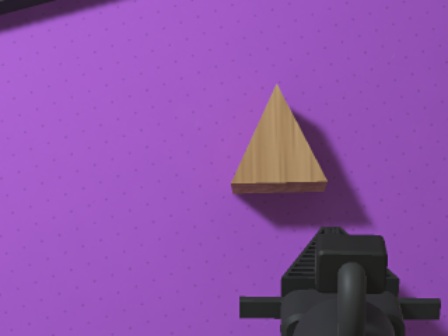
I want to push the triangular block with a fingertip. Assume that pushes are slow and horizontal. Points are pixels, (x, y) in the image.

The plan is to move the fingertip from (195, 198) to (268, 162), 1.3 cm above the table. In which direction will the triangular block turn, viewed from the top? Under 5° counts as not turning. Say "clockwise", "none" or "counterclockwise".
counterclockwise
